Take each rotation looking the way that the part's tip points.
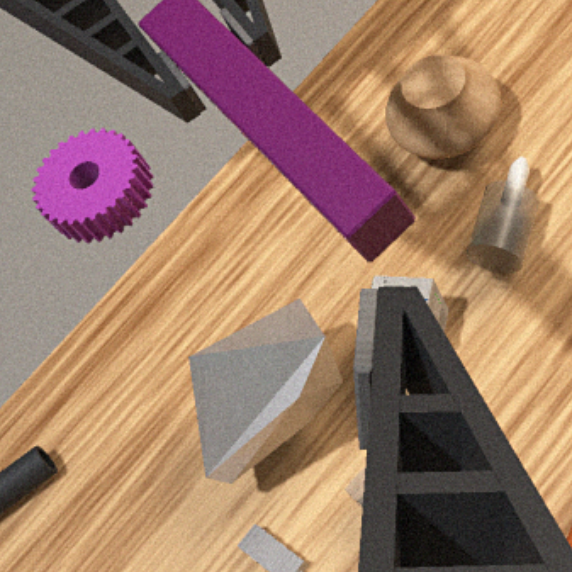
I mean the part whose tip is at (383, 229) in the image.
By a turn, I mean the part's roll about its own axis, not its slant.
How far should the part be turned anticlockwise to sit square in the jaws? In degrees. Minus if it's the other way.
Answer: 6
